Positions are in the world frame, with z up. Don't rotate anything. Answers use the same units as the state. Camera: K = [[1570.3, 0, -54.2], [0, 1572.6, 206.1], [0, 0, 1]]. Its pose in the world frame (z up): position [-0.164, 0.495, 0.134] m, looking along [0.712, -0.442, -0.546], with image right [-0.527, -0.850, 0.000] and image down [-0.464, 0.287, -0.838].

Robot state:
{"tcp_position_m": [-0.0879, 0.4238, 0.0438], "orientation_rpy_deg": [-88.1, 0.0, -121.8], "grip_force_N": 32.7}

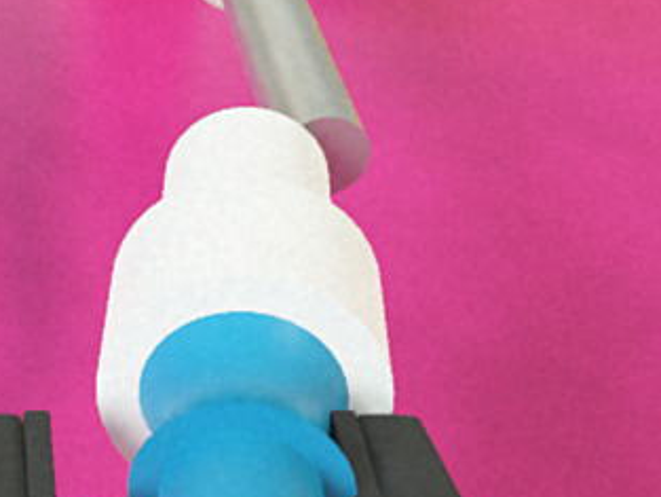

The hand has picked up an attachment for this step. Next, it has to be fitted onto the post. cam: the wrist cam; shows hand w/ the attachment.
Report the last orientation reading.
[-88.1, 0.0, -121.8]
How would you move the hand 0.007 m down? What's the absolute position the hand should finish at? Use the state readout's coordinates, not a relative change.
[-0.0879, 0.4238, 0.0368]
